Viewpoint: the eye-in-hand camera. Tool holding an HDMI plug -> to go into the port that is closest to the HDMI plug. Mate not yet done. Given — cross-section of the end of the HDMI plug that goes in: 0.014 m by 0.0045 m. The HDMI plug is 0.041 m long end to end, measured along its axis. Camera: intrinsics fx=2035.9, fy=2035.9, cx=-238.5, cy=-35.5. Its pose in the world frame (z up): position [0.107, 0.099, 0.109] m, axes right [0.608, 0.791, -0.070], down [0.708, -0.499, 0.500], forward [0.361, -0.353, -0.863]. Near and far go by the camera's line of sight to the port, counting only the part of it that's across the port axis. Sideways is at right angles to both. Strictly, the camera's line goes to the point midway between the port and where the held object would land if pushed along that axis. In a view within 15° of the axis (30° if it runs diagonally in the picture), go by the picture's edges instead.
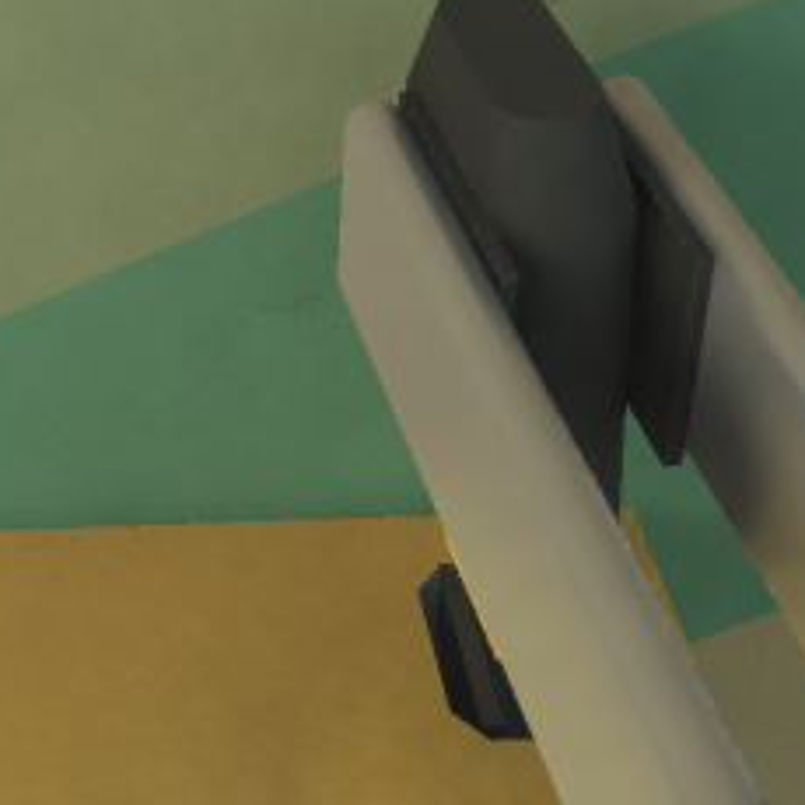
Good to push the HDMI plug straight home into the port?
Not yet. Tilt the HDMI plug's tail end 2° to the right, pivoting on its tip. Roll it 5° clockwise, as seen from its tail end. Move the HDMI plug 1.7 mm to the left and 1.8 mm further from the camera. Then push it straight in.
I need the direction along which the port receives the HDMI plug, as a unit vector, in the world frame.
[0.86, -0.51, 0.00]
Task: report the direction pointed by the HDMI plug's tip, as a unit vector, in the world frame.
[0.88, -0.47, 0.00]
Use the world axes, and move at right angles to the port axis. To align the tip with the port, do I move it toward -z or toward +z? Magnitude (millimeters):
-z, 2.2 mm
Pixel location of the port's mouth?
(474, 648)
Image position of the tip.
(505, 595)
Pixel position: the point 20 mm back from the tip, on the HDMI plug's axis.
(510, 351)
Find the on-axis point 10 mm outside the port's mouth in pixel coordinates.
(482, 537)
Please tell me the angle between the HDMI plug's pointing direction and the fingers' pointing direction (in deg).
91°
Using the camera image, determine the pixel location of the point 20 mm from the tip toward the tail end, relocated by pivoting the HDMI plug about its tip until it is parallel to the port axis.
(526, 351)
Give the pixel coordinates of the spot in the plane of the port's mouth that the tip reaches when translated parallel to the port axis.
(499, 674)
